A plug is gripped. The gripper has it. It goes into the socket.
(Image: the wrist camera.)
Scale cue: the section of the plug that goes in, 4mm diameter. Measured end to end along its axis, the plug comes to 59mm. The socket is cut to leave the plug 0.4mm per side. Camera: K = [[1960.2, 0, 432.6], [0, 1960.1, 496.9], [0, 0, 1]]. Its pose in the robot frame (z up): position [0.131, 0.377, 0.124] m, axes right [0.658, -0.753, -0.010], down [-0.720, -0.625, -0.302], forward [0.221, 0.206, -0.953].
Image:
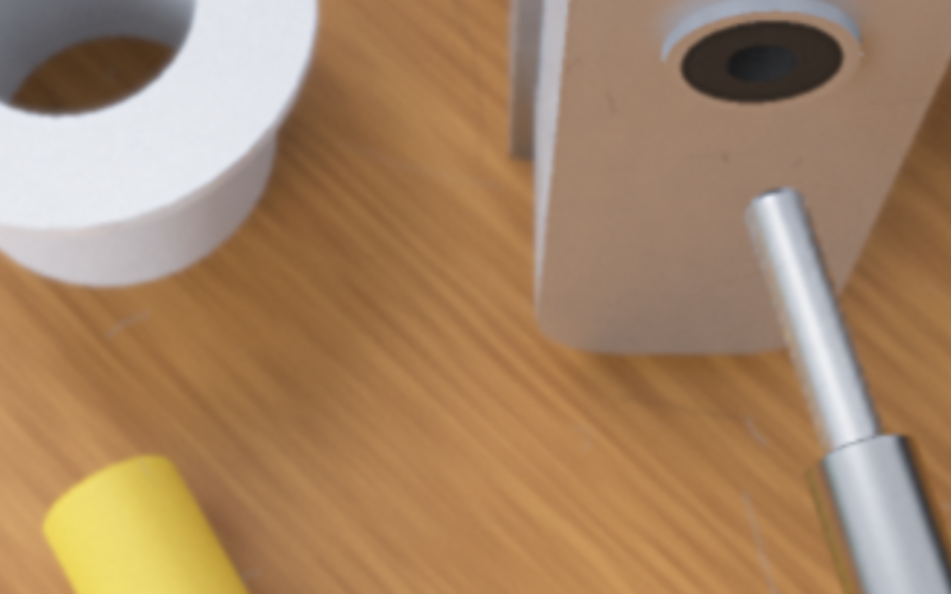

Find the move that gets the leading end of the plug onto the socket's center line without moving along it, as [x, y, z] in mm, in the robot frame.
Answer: [-0.2, 0.2, -0.2]
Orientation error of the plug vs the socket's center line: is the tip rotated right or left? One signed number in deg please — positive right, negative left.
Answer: -14.9
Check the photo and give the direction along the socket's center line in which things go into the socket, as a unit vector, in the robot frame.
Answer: [0.76, 0.65, 0.00]
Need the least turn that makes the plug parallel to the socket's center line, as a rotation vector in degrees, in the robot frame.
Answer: [0, 0, -15]
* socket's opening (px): [761, 63]
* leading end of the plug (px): [771, 199]
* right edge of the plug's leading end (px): [793, 192]
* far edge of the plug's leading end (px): [772, 207]
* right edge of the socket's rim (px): [798, 60]
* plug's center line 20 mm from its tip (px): [870, 488]
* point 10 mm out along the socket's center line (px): [767, 202]
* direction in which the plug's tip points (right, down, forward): [-0.24, -0.92, 0.30]
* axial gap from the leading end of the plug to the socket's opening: 10 mm
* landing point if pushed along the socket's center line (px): [766, 61]
